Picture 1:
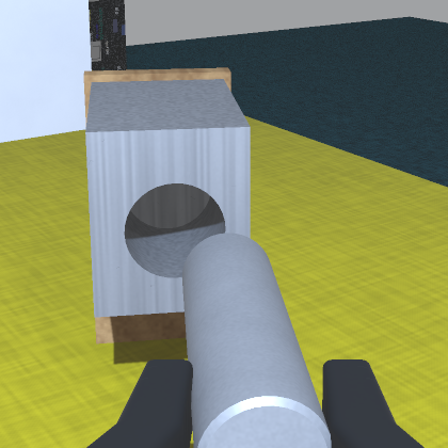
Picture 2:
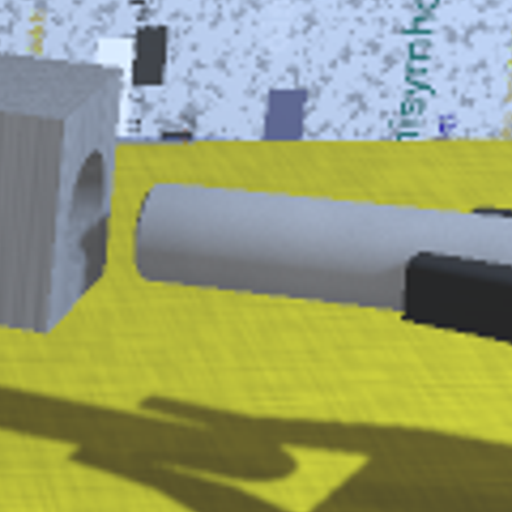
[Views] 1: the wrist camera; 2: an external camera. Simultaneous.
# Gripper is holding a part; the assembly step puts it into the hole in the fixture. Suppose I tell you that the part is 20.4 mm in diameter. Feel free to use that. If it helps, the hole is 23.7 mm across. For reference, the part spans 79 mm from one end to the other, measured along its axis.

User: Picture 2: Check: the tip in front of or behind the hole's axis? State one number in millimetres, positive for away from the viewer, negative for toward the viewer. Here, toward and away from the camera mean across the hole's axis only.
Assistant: 13

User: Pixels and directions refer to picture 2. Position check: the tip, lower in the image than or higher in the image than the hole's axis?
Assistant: Lower

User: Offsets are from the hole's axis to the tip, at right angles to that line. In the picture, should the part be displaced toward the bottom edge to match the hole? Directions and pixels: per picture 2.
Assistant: No

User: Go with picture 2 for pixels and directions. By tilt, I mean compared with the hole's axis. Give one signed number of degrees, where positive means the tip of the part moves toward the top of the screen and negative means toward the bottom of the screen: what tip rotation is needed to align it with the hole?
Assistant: 2

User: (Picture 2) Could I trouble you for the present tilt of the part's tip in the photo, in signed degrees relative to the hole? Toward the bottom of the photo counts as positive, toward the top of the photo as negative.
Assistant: +2°

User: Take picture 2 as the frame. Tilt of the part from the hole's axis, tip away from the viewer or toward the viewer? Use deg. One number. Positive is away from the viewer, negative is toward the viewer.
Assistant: 4

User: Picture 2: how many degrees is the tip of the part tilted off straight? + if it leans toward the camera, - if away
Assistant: -4°

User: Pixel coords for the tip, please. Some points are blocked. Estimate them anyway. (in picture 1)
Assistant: (226, 274)

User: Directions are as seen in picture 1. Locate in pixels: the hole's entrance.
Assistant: (175, 231)

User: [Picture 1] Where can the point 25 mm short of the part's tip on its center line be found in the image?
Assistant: (235, 317)

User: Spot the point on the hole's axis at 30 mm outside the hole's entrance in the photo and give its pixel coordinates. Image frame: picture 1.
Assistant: (184, 283)

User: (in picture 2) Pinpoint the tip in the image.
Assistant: (149, 231)

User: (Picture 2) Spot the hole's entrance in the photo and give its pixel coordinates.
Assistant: (86, 207)

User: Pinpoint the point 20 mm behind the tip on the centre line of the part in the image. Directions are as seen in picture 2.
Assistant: (246, 241)

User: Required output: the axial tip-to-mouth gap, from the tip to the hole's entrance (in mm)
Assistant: 10

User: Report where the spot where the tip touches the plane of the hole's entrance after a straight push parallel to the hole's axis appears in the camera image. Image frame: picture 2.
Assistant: (100, 223)

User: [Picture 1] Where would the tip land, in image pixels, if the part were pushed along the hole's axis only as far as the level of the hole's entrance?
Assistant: (221, 257)

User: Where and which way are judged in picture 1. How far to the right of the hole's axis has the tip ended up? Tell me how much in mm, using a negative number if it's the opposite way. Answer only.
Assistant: 9

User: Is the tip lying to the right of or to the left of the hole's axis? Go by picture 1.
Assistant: Right
